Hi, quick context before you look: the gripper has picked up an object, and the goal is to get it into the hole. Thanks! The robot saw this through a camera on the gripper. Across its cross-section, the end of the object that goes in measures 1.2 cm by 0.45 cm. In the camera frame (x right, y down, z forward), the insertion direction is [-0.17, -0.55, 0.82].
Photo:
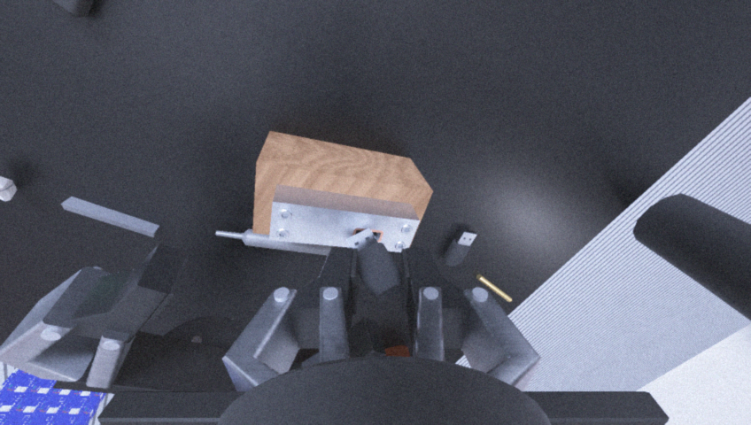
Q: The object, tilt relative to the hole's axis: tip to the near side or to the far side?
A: Near side

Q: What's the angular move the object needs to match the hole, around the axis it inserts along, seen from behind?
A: 31 degrees clockwise

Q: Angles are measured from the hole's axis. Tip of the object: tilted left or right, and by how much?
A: Left by 13°

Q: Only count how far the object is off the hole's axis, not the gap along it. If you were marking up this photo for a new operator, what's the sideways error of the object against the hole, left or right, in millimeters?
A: Left, 4 mm

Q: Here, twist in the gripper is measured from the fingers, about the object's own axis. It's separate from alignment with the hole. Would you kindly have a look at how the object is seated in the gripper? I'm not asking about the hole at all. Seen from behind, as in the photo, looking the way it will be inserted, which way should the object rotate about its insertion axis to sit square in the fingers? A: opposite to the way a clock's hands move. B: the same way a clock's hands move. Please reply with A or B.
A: B

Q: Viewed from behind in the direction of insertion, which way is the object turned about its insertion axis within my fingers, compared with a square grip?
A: Anticlockwise
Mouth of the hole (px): (367, 235)
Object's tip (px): (358, 236)
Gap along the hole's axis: 2 mm
